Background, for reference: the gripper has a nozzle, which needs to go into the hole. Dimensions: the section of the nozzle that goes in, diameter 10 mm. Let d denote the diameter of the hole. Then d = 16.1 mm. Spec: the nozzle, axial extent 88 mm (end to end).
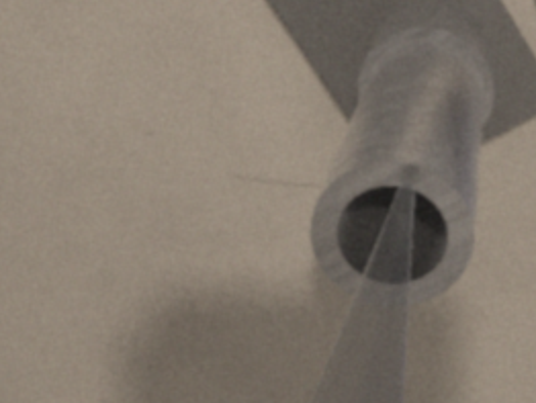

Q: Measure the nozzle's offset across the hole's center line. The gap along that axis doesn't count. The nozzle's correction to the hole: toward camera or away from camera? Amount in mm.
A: Away from camera, 9.3 mm.
